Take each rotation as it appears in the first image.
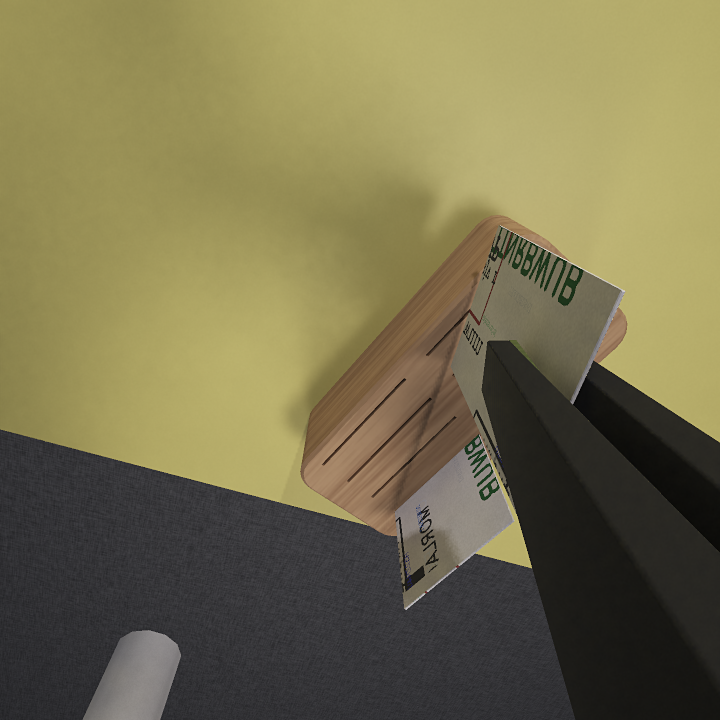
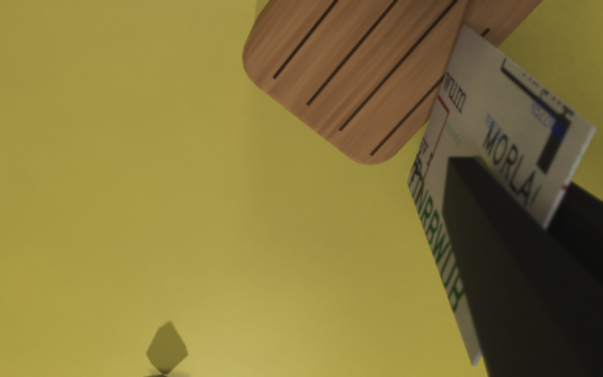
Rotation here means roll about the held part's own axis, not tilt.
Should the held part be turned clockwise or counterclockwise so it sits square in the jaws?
counterclockwise

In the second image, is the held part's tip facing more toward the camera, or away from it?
away

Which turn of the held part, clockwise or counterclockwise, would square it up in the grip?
counterclockwise
